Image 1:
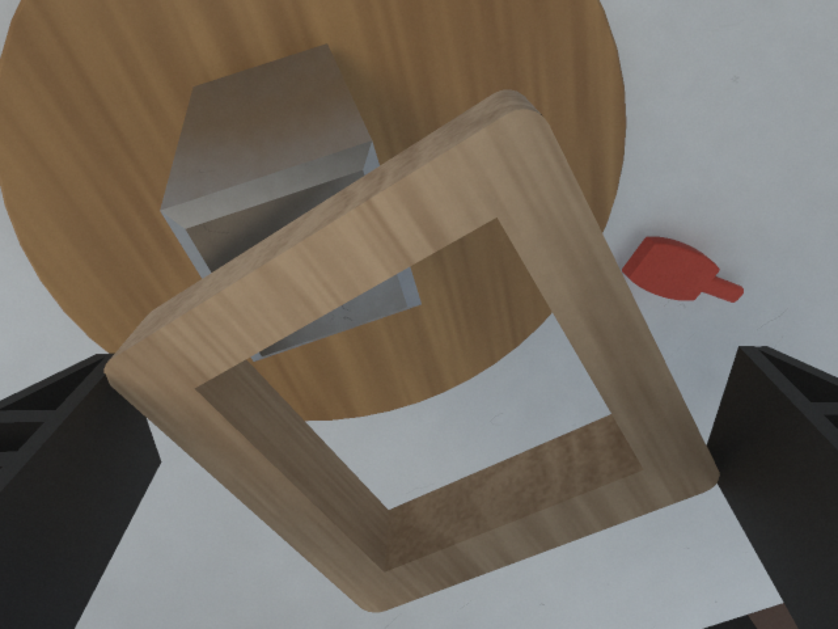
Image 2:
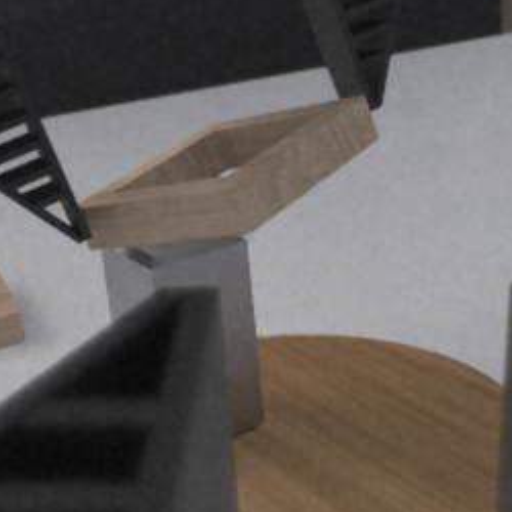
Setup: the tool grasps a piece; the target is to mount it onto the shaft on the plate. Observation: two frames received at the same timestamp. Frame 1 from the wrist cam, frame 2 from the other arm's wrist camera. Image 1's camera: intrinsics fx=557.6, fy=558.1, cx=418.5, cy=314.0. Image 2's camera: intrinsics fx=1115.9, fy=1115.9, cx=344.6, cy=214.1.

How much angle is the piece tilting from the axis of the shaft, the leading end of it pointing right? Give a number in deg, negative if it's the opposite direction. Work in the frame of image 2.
15
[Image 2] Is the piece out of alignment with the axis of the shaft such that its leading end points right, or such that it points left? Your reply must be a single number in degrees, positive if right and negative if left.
15
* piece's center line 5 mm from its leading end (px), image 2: (227, 172)
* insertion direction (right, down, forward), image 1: [-0.23, -0.60, 0.76]
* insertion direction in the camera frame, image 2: [0.06, 0.94, 0.33]
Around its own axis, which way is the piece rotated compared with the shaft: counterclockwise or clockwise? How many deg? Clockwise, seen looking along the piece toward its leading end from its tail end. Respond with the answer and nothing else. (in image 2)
18 degrees counterclockwise
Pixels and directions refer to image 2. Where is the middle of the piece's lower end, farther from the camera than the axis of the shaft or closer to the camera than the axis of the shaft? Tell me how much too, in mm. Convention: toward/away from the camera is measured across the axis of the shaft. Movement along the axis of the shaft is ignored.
7.0 mm closer
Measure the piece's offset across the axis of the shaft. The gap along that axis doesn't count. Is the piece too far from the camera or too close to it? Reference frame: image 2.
Too close to the camera, by 7.0 mm.
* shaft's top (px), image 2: (171, 232)
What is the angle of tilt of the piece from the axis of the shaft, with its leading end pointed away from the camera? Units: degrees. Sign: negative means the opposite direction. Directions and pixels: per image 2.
-4
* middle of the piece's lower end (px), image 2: (236, 193)
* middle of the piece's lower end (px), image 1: (428, 375)
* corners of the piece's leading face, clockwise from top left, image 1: (137, 319), (516, 78), (689, 425), (375, 553)
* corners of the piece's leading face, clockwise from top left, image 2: (85, 251), (226, 161), (383, 135), (249, 235)
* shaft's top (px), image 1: (307, 272)
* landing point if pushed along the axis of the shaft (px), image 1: (410, 325)
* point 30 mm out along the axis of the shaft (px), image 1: (337, 478)
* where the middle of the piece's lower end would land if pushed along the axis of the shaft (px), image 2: (240, 235)
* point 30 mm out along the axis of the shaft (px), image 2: (155, 102)
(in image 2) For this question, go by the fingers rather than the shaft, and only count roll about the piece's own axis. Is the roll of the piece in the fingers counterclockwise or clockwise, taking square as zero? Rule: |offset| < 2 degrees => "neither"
counterclockwise
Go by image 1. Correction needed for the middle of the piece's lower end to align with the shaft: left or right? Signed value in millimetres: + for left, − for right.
10.9
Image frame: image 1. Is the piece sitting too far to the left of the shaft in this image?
No
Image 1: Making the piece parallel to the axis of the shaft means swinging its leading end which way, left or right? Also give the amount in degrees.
12 degrees left
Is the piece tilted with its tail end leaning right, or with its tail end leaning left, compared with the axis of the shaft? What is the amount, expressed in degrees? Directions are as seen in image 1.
12 degrees left
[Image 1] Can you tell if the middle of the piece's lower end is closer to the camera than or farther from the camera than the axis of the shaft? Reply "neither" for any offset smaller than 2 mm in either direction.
farther
